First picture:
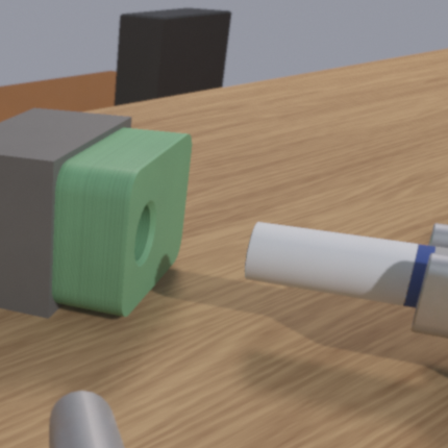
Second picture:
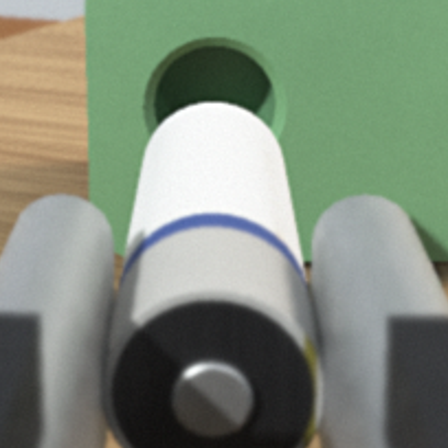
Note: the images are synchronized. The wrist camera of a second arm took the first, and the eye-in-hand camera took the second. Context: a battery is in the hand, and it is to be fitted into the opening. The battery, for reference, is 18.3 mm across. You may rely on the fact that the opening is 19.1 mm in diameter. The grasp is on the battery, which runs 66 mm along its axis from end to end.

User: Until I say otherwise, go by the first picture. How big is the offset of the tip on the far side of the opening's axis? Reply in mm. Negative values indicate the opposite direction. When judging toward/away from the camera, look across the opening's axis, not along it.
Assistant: -0.2
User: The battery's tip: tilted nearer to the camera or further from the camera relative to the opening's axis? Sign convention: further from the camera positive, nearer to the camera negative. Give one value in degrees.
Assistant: 0
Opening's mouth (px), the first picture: [145, 233]
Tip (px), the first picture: [251, 250]
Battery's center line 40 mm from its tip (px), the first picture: [391, 272]
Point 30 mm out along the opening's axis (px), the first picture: [236, 247]
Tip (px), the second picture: [213, 170]
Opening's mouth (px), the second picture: [214, 107]
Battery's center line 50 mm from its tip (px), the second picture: [212, 322]
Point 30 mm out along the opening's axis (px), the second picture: [215, 160]
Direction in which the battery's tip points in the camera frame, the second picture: [0.07, -0.24, 0.97]
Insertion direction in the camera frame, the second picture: [0.06, -0.24, 0.97]
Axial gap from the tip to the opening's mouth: 34.6 mm
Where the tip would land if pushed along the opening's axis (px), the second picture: [212, 108]
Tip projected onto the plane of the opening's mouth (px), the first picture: [145, 234]
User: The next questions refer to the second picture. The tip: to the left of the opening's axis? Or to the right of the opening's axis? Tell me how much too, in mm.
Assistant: Left, 0.3 mm
